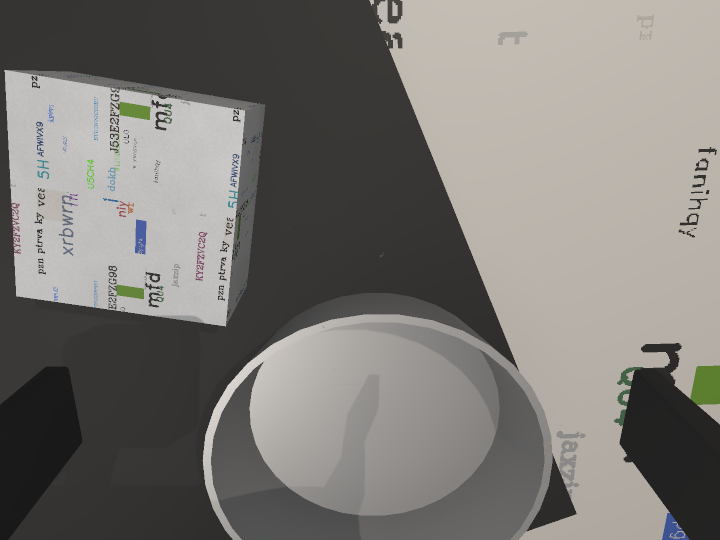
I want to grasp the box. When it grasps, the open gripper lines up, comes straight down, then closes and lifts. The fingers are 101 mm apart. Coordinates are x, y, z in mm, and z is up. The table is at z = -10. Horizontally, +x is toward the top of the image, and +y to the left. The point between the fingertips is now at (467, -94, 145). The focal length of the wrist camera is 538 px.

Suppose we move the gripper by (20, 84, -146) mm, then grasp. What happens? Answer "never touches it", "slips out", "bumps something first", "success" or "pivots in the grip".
success

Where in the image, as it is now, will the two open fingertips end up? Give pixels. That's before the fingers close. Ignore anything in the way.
(36, 169) and (275, 171)

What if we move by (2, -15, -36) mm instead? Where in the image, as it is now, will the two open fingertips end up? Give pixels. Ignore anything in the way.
(209, 313) and (621, 315)
